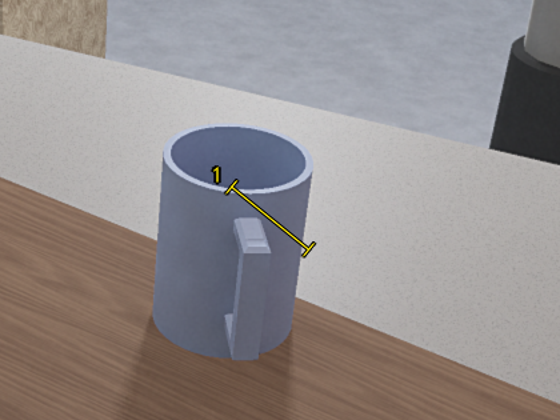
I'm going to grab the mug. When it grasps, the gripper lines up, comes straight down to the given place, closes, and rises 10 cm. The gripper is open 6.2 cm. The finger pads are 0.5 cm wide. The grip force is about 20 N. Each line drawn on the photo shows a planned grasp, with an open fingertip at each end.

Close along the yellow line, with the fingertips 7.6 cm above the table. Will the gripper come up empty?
No.
